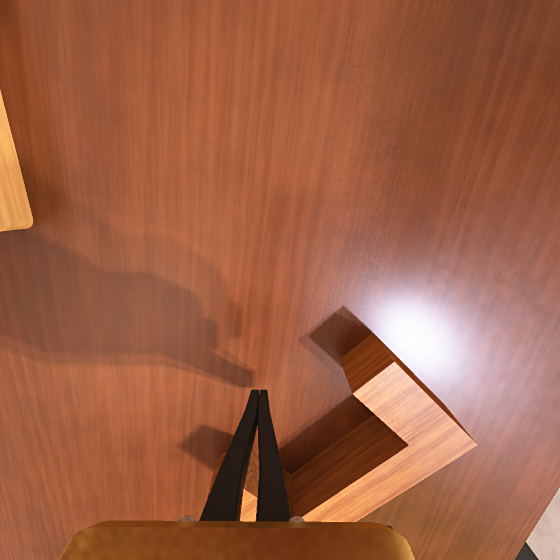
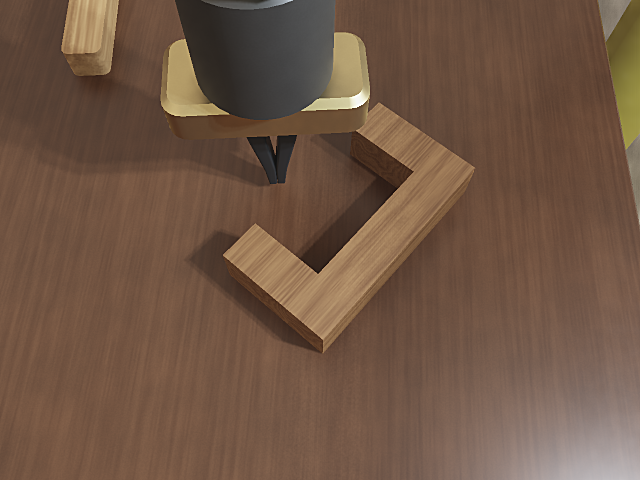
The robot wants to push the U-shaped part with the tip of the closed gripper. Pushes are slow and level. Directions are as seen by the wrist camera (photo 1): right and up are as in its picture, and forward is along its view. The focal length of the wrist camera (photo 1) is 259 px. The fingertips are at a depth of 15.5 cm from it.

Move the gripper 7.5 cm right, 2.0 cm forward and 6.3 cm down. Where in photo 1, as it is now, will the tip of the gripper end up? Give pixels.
(373, 478)

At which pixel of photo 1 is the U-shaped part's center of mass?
(340, 460)

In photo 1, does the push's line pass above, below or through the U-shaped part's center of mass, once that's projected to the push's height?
Through it

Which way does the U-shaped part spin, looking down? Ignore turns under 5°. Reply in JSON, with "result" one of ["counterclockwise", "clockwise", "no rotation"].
{"result": "no rotation"}
